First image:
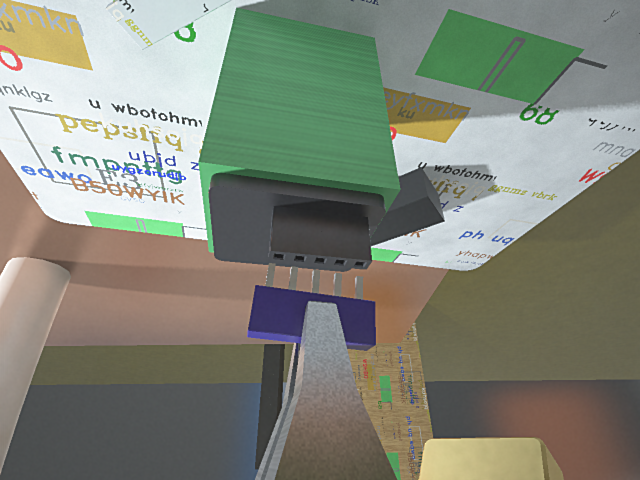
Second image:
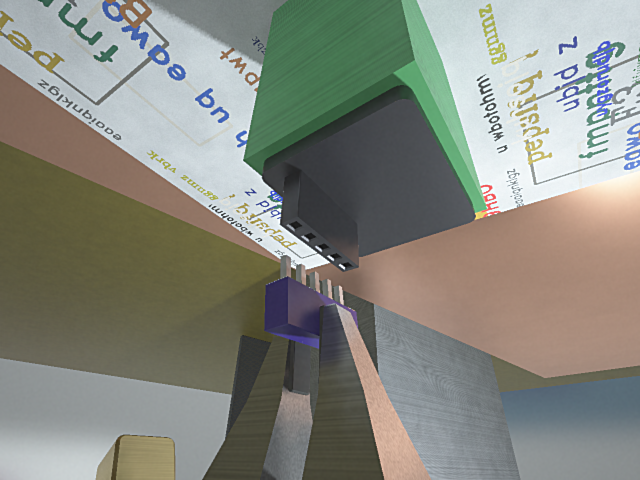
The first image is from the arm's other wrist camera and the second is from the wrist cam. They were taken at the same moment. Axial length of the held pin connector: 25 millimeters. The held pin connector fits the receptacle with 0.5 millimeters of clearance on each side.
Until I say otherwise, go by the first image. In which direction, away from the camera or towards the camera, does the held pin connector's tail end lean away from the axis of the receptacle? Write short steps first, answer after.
If it were straight, the held pin connector would be seen about 63° from end-on
It's seen about 65° from end-on
Its tail end leans 65 - 63 = 2° away from the camera, so its leading end points towards the camera
Answer: away

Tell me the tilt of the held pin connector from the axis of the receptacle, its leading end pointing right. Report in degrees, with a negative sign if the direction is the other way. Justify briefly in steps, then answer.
Leading end at (316, 271)
10 mm back along its center line: (314, 297)
If it were straight, that would be at (316, 297)
The difference has a component of 2.1 px left
At about 2.9 px/mm, that's 2.1 / 2.9 = 0.7 mm
Its tail end leans asin(0.7 / 10) = 4° that way, so its leading end points right
Answer: 4

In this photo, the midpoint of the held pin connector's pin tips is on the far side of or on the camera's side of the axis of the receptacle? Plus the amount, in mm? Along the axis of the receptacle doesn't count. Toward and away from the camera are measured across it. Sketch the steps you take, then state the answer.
The first image: leading end at (316, 271), receptacle at (320, 260)
The second image: leading end at (314, 273), receptacle at (323, 247)
Let g be the gap along the axis, d the offset away from the first image's camera, and s the offset to the right in the first image
s ≈ -1.6 mm
In the first image it looks 3.7 mm out along the axis: 0.88 g + 0.48 d = 3.7
In the second image it looks 9.5 mm out along the axis: 0.85 g - 0.39 d - 0.36 s = 9.5
Solving: g = 7.6 mm, d = -6.3 mm
Answer: camera's side, 6.3 mm

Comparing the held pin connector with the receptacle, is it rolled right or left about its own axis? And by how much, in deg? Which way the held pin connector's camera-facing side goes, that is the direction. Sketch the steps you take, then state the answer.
Across its leading end, its midline runs from (268, 264) to (362, 277)
Matched to the receptacle, that would run from (268, 264) to (362, 277)
So it's rolled about 0°
Answer: 0°

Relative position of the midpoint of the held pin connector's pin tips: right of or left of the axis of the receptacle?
left

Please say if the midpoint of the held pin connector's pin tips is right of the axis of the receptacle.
no
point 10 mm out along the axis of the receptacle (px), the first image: (320, 284)
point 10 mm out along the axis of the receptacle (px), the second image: (322, 272)
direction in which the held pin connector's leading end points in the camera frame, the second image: [-0.06, -0.84, 0.53]
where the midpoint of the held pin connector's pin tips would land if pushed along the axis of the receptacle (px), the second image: (314, 255)
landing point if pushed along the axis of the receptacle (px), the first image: (316, 252)

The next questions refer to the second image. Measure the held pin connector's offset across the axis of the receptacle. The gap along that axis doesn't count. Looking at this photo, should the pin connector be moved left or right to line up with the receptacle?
It should be moved right.

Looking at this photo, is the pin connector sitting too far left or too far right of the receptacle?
It's sitting too far left.

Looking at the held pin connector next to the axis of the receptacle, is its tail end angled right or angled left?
right

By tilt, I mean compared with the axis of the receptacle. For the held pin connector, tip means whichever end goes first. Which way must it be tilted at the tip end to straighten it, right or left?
right
